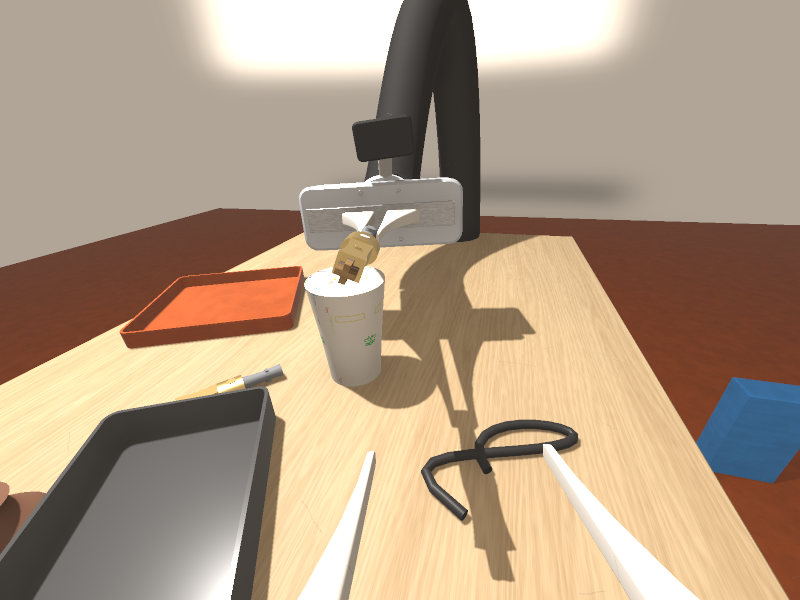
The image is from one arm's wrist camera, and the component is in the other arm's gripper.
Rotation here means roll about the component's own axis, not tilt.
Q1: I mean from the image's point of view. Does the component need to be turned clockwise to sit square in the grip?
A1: no
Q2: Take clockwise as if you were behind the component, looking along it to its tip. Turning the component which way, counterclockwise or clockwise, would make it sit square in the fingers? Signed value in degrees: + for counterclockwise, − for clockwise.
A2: -25
